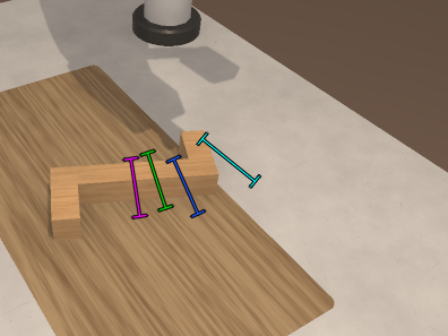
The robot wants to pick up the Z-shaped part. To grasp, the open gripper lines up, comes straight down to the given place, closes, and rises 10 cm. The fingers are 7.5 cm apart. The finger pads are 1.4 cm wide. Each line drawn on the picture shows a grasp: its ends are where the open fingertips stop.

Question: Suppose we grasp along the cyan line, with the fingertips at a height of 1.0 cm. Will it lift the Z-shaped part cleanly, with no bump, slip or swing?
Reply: No.
